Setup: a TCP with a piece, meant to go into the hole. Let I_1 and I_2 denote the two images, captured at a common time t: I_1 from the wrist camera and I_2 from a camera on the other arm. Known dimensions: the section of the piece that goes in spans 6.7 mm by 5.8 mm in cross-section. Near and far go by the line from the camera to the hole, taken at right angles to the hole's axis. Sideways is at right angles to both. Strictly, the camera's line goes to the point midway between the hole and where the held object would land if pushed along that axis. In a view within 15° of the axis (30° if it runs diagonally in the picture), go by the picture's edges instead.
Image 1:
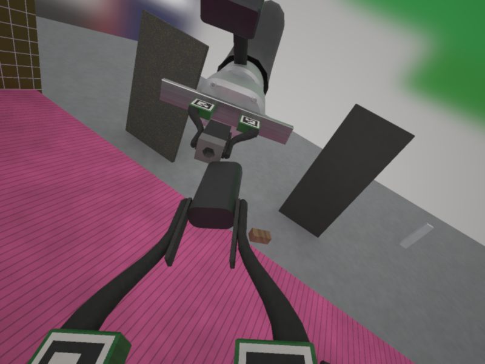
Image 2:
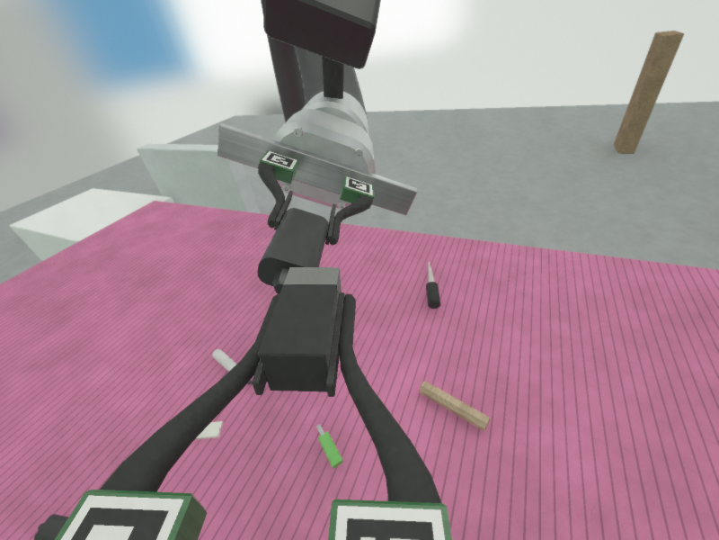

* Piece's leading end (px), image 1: x=226, y=164
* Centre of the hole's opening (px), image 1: x=208, y=152
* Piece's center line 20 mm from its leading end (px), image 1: x=220, y=185
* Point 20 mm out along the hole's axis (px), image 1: x=199, y=172
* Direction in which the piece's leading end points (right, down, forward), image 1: [0.09, -0.57, 0.82]
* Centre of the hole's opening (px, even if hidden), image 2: x=317, y=285
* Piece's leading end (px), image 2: x=281, y=289
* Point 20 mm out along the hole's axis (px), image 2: x=325, y=249
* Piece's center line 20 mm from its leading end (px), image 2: x=295, y=253
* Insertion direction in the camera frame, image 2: [-0.04, 0.59, -0.81]
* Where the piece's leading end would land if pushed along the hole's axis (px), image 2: x=280, y=292
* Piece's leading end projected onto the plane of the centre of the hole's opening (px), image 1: x=227, y=163
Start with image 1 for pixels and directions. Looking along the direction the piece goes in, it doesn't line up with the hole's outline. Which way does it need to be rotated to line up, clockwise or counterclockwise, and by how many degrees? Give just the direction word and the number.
clockwise 20
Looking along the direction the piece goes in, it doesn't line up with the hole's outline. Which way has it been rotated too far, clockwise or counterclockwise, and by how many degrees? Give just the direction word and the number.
counterclockwise 20
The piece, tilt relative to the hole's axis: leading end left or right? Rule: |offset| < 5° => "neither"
neither
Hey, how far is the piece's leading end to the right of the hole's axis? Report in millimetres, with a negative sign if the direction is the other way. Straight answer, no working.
11.5
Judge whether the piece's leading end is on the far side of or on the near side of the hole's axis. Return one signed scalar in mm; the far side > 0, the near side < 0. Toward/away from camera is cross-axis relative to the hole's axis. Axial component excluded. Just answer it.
2.0
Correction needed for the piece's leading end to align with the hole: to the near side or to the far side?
Near side
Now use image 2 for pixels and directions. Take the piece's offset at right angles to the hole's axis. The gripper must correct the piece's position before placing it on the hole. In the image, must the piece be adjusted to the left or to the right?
To the right
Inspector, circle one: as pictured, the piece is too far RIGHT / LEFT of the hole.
Left
